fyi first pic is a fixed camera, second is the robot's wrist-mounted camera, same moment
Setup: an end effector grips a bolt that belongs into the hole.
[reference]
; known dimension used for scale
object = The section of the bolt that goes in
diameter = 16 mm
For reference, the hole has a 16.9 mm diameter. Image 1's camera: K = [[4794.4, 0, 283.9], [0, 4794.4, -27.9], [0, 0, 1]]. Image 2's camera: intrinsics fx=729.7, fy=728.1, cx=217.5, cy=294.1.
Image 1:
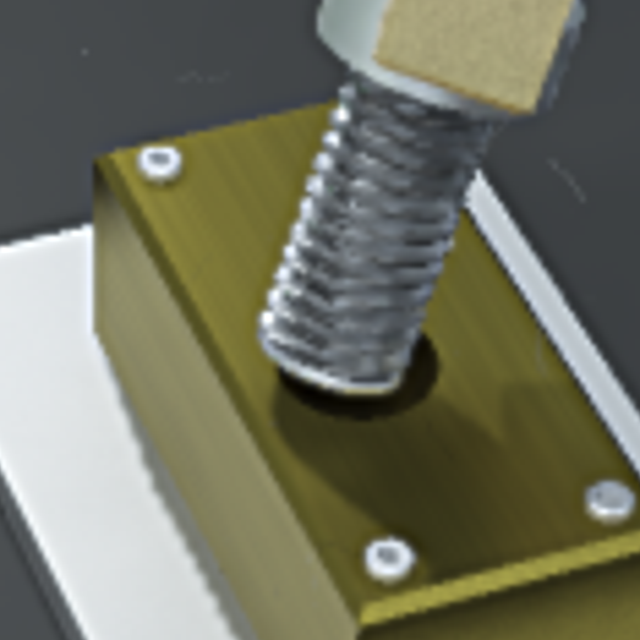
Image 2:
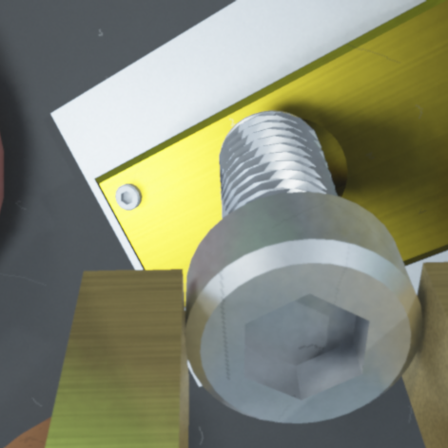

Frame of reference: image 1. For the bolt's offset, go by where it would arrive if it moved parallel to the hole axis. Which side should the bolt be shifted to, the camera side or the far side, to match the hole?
The far side, 2.9 mm.
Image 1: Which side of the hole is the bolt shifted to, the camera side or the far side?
The camera side, 2.9 mm.
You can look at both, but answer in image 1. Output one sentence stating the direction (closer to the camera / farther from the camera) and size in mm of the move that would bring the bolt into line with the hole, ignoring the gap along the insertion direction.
Move it 2.9 mm farther from the camera.
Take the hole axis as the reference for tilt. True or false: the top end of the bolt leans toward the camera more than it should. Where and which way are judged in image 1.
False
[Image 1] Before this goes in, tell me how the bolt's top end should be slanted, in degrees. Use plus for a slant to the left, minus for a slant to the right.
+15.5°
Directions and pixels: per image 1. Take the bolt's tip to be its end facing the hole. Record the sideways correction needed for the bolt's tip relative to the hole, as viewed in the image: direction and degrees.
Right, 15.5°
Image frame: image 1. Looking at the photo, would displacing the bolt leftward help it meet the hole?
No
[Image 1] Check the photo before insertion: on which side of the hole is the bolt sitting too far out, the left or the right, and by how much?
The left, 3.0 mm
